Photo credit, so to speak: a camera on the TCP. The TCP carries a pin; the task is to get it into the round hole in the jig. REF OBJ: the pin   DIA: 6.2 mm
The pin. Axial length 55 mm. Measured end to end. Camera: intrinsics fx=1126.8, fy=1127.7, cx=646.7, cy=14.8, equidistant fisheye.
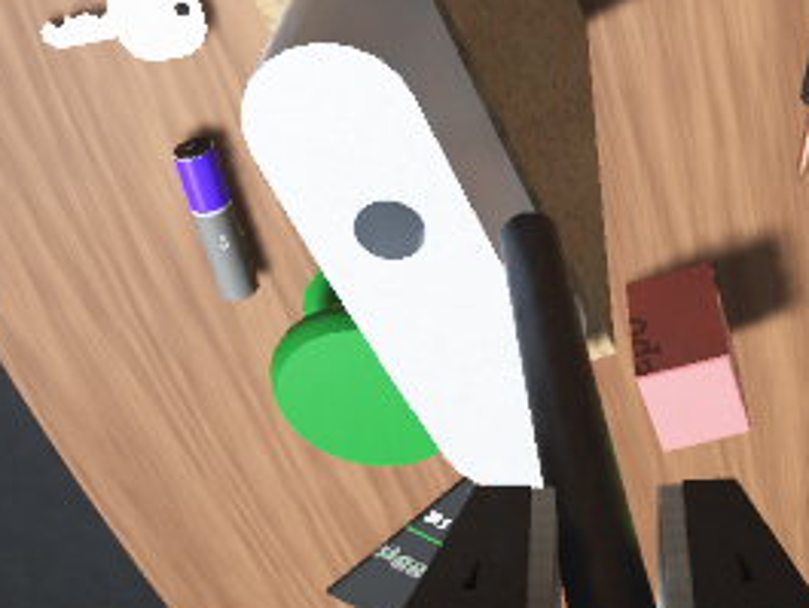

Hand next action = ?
Swing the pin's tail end 6 degrees to the left and 3 degrees away from the viewer, pivoting on its tip. Shift the pin 15 mm to the left and 4 mm away from the viewer. Then push it straight in.
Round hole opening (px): (389, 230)
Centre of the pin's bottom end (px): (529, 236)
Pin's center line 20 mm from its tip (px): (555, 360)
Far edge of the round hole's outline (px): (388, 259)
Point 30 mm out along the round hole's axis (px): (355, 431)
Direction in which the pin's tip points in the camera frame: [-0.20, -0.39, 0.90]
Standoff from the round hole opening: 3 mm
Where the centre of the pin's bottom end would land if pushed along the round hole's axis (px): (529, 217)
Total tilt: 7 degrees
